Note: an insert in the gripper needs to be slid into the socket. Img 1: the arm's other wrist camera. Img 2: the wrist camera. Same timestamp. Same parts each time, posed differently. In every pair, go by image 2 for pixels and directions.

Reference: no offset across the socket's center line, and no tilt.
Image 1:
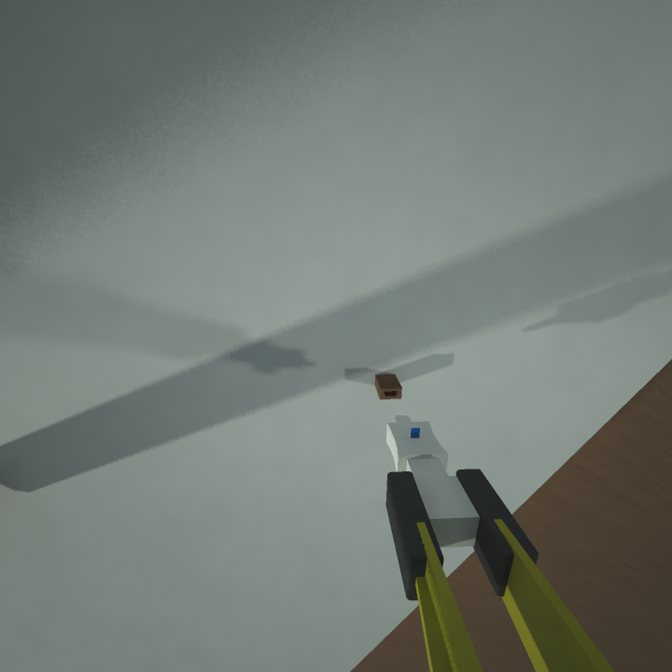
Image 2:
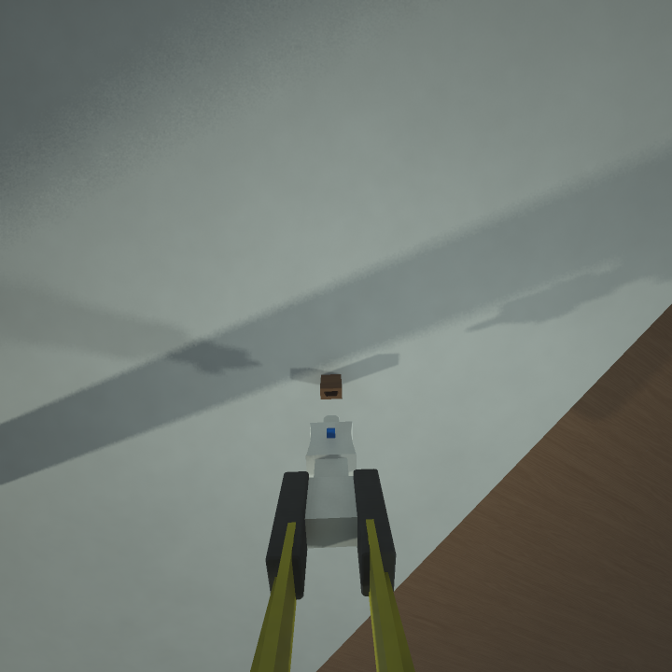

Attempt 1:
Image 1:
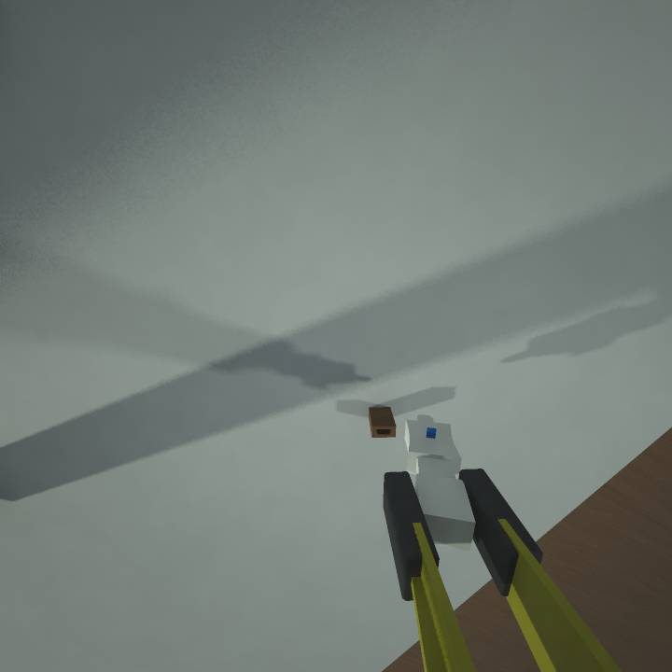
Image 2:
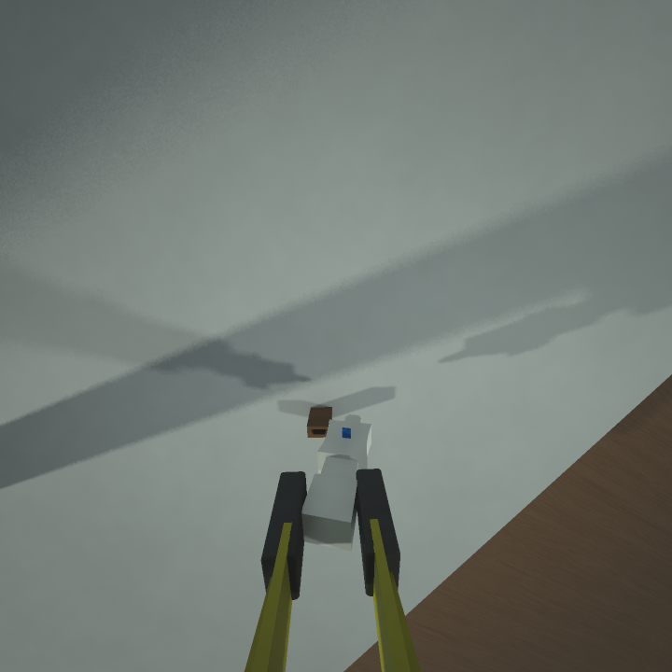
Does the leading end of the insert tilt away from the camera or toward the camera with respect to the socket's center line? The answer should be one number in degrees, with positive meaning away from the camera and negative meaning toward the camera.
-1.3
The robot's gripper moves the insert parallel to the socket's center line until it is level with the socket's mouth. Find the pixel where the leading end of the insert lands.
(353, 409)

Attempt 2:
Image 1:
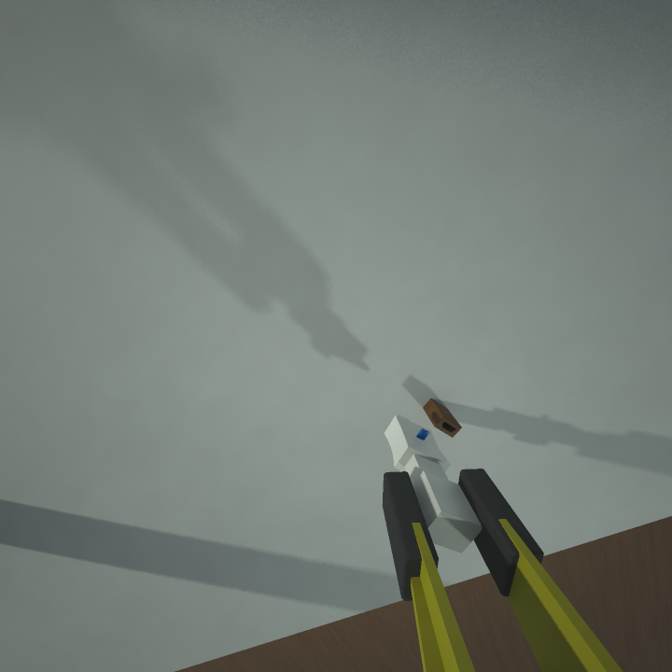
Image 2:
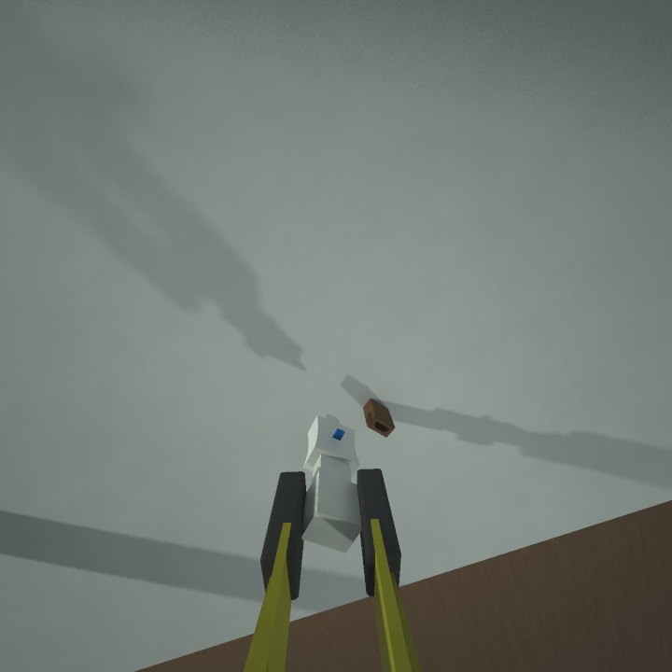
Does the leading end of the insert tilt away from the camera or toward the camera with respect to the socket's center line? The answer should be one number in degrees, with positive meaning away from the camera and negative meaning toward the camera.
0.0
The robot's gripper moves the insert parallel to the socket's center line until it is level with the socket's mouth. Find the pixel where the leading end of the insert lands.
(331, 414)
